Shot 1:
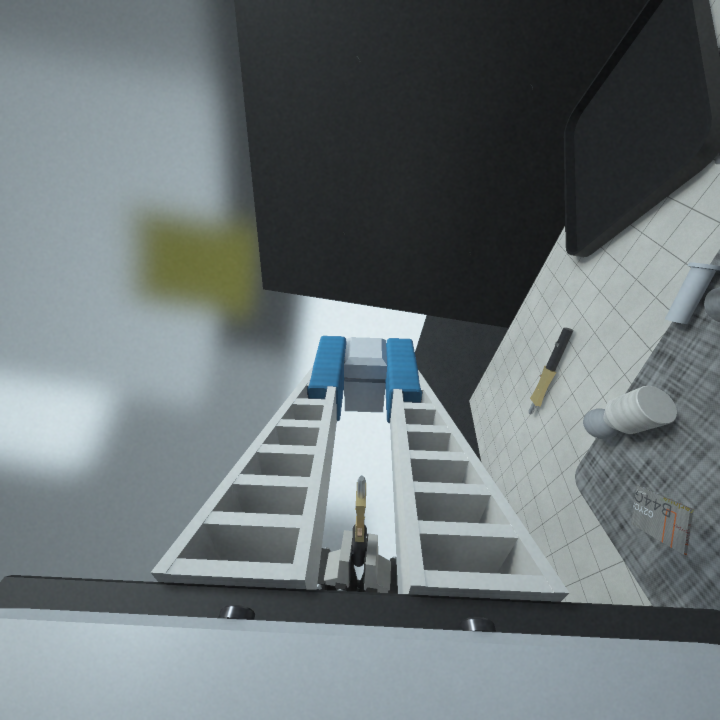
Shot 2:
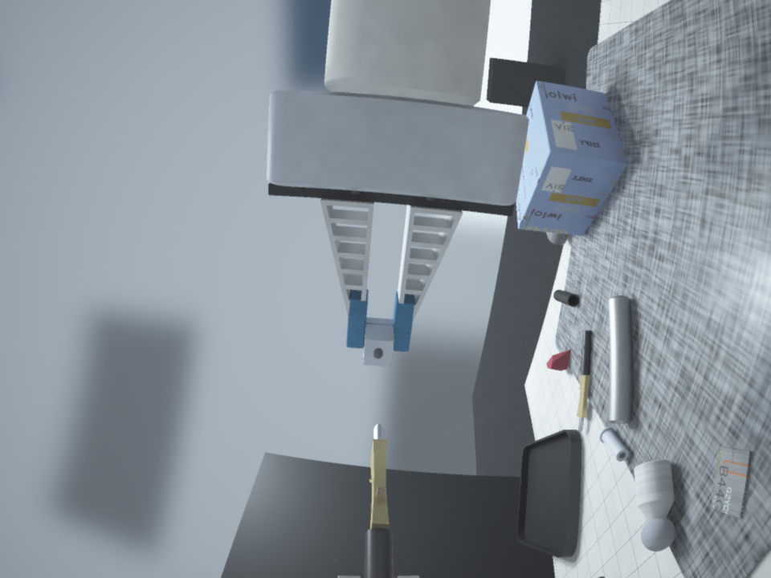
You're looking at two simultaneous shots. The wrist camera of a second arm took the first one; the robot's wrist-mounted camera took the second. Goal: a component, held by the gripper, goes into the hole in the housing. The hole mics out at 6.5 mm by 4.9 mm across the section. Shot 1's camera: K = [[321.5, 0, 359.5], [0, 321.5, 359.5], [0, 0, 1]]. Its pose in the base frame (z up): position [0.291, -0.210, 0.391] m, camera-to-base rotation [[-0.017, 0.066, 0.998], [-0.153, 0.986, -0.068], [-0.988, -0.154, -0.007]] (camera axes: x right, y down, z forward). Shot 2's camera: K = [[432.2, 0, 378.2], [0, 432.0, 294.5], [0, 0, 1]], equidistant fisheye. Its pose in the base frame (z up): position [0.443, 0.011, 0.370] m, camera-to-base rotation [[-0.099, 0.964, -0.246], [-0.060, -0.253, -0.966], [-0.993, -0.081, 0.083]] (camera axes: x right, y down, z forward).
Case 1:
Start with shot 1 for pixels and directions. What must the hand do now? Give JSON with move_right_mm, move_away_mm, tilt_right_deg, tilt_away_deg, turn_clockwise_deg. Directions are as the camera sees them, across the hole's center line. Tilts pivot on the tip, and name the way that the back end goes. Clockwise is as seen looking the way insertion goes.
{"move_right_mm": -0.2, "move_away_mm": 0.0, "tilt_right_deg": 0, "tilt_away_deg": 0, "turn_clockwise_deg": 0}
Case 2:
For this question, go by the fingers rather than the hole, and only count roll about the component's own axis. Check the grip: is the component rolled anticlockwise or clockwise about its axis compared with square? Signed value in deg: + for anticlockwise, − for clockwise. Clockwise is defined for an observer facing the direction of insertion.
-5
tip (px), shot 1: [361, 478]
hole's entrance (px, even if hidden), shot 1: [364, 397]
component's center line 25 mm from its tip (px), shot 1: [360, 505]
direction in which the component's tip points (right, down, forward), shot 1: [0.02, -0.81, -0.59]
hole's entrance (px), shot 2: [378, 353]
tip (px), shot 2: [378, 426]
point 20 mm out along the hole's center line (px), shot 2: [378, 377]
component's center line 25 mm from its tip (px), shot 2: [378, 473]
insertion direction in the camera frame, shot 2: [0.00, -0.44, 0.90]
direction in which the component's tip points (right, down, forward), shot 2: [0.00, -0.44, 0.90]
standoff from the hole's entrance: 53.3 mm
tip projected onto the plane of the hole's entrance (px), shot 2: [378, 353]
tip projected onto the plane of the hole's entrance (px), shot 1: [364, 398]
